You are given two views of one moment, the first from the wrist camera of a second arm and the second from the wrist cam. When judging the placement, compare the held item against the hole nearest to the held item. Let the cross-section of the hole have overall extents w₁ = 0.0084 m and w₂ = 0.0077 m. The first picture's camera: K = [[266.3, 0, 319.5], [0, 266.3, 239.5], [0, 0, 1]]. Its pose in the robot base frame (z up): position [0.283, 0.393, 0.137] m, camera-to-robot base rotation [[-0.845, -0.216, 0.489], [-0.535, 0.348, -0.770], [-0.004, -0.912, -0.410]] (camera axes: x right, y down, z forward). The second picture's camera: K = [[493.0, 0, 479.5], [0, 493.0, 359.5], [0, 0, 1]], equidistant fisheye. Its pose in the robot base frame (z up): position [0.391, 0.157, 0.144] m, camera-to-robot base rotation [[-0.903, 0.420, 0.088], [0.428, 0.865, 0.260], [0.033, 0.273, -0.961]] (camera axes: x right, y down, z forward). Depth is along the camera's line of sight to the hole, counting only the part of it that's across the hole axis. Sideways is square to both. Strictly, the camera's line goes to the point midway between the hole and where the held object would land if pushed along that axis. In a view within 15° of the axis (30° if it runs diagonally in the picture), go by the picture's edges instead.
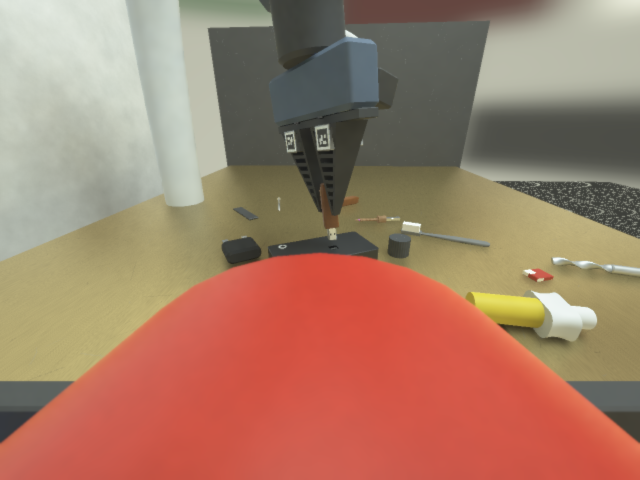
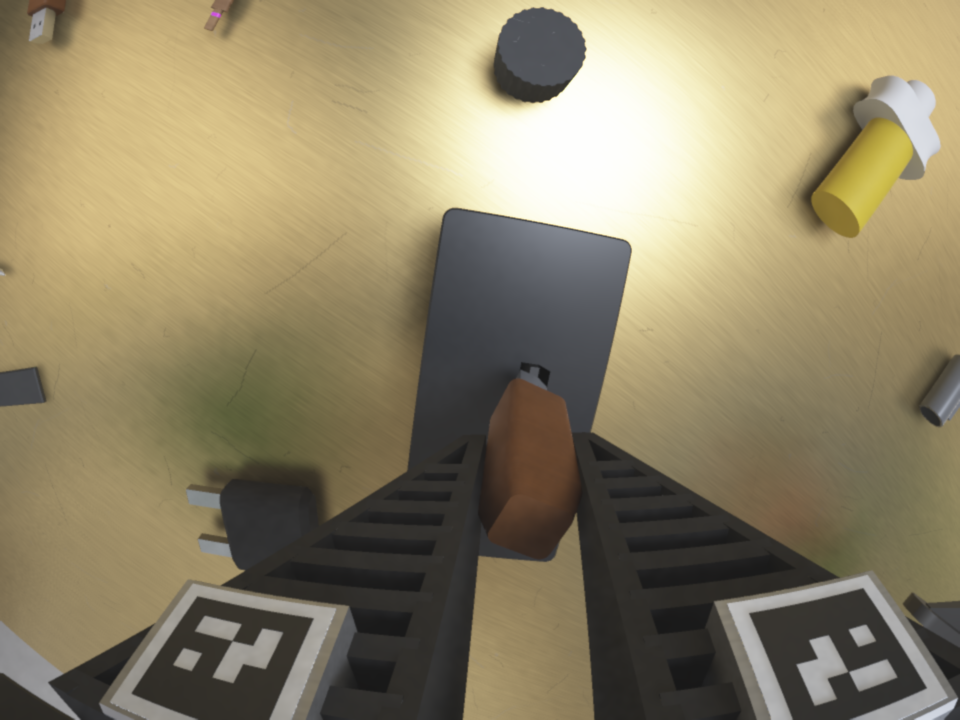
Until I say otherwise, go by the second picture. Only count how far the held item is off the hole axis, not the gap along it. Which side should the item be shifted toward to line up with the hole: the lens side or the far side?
the far side
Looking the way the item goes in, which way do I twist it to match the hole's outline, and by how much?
Counterclockwise, 15°
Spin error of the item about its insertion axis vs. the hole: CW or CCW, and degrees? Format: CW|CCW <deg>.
CW 15
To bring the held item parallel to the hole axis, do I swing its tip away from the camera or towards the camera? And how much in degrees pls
1 degree away
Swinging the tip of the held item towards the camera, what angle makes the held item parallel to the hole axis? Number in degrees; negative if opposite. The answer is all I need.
-1
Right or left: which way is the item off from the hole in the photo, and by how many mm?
Left, 2 mm
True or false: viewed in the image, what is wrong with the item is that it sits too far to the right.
False
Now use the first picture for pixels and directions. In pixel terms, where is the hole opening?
(333, 247)
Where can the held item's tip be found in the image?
(332, 238)
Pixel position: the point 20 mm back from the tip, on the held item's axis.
(330, 217)
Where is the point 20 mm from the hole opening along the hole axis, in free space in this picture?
(334, 227)
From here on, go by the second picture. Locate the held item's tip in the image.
(527, 390)
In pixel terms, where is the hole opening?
(533, 380)
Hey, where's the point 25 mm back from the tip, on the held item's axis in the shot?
(528, 442)
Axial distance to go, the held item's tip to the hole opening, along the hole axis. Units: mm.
8 mm
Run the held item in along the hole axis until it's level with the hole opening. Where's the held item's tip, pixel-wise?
(523, 379)
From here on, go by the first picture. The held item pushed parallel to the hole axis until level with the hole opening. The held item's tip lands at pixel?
(332, 246)
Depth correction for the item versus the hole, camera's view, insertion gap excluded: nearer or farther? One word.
nearer
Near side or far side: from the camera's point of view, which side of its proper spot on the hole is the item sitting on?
Far side
